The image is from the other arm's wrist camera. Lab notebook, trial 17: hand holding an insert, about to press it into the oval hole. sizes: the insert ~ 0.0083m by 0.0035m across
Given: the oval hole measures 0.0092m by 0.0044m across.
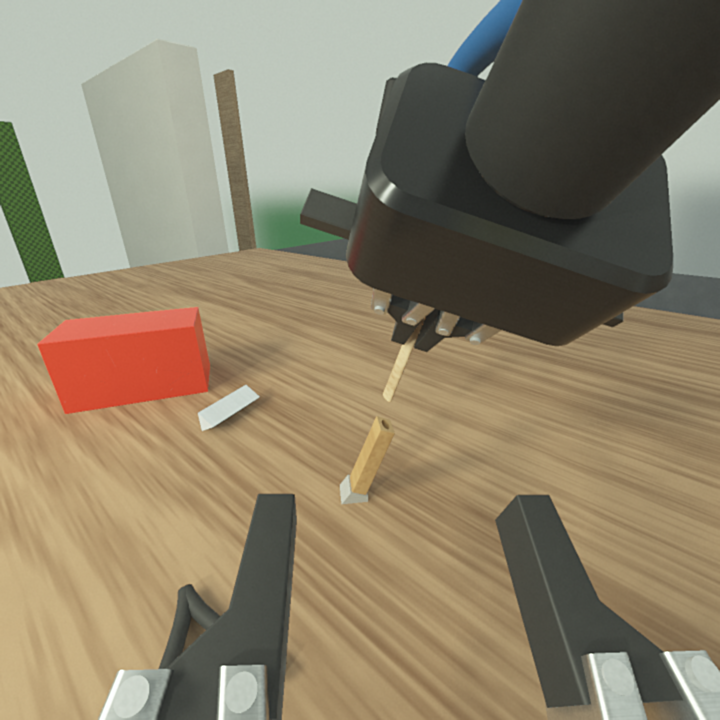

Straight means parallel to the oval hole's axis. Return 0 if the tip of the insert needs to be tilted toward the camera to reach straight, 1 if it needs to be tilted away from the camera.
0
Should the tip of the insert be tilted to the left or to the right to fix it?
The tip should be tilted to the left.
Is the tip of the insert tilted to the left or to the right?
The tip is tilted to the right.
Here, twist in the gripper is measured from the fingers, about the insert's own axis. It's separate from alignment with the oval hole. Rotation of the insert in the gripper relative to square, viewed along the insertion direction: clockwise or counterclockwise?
Counterclockwise
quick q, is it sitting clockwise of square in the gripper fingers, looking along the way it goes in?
no
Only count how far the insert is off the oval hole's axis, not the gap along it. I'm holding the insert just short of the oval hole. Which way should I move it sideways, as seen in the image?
Right.
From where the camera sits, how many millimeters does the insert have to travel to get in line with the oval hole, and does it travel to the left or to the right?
5.3 mm, to the right
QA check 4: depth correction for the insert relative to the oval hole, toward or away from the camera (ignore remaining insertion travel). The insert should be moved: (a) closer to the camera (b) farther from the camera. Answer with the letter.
a
